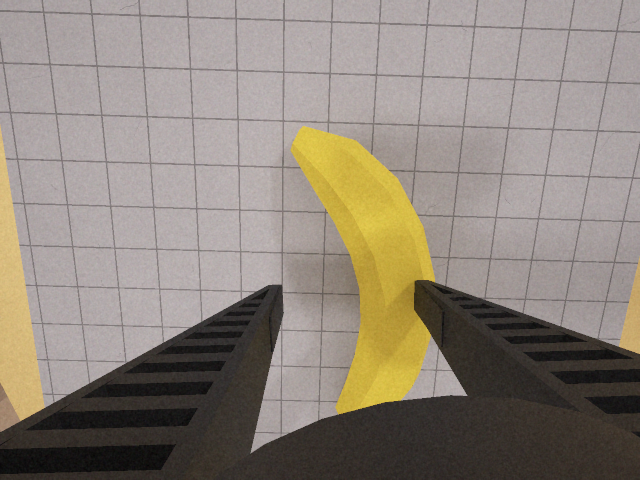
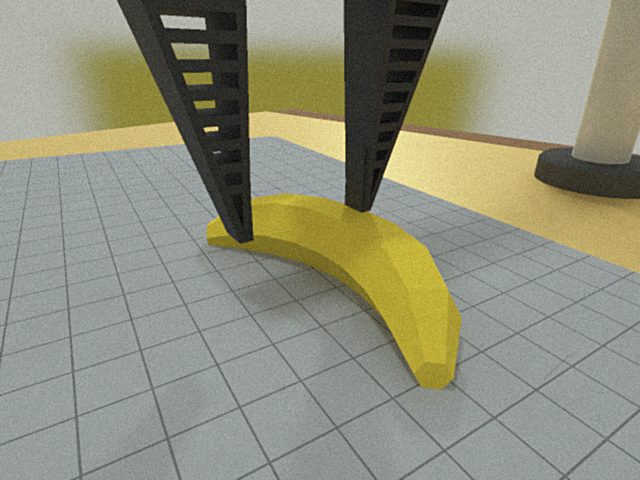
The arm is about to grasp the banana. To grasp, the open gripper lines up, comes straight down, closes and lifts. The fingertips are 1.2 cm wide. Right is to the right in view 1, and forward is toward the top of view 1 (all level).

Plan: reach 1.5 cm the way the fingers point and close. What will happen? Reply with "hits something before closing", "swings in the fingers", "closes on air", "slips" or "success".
hits something before closing
